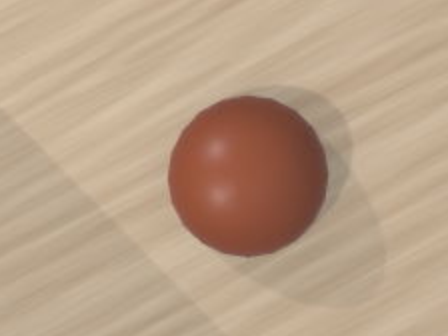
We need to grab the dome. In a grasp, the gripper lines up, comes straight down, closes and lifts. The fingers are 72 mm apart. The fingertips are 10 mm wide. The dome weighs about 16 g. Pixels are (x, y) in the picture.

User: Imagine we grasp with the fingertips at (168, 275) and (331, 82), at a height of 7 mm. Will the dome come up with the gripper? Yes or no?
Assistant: Yes
